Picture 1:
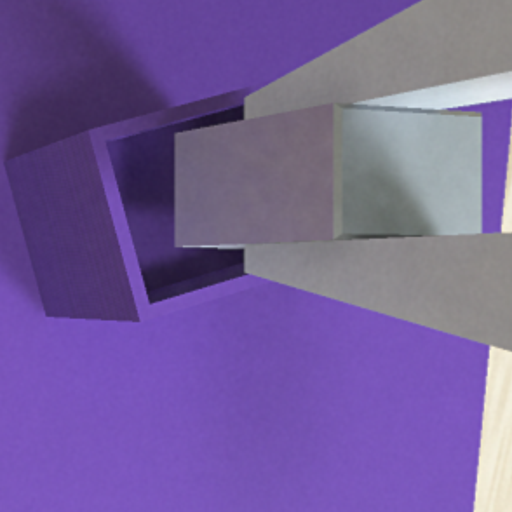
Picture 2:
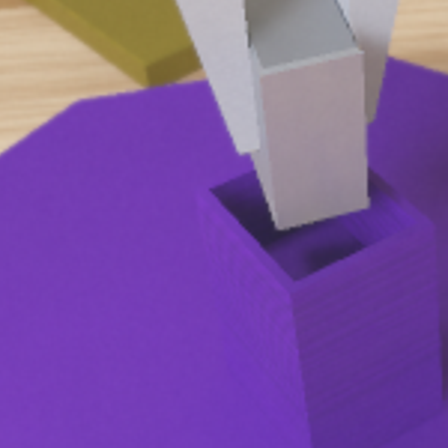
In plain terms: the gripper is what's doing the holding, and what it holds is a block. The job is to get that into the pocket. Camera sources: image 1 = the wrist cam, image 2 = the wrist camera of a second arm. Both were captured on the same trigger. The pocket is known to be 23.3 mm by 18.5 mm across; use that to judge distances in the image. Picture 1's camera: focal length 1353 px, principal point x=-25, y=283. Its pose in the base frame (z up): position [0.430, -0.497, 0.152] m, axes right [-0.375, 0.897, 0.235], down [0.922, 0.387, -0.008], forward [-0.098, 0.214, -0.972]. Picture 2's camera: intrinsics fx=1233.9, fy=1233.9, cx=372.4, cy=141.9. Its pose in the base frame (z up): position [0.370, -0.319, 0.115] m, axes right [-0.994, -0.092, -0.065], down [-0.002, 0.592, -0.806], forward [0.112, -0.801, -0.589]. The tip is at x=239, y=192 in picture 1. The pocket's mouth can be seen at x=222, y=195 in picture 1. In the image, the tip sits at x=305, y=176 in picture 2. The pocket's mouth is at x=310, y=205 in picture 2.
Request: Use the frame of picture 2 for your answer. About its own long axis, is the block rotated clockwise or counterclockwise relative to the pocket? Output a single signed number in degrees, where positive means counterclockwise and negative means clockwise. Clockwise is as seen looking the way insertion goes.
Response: -16
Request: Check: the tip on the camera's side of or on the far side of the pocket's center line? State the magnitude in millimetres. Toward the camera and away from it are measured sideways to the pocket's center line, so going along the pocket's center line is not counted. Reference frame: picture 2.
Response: 0 mm
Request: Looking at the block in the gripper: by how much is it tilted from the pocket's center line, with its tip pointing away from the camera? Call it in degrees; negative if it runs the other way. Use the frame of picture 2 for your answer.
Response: 9
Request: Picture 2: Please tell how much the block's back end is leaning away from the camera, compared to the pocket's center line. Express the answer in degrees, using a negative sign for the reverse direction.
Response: -9
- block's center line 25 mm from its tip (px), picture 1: x=397, y=175
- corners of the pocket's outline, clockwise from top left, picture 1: x=105, y=140, x=294, y=88, x=335, y=247, x=149, y=304
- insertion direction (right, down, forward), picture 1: [-0.23, 0.01, 0.97]
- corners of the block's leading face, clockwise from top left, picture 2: x=250, y=145, x=328, y=126, x=363, y=208, x=280, y=229
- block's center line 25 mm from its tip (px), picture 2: x=292, y=28
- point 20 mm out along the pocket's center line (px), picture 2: x=294, y=79
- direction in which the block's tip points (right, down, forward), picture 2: [0.02, 0.70, 0.71]
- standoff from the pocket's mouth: 5 mm
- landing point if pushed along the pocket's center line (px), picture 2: x=309, y=204
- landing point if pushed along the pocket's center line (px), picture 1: x=220, y=195
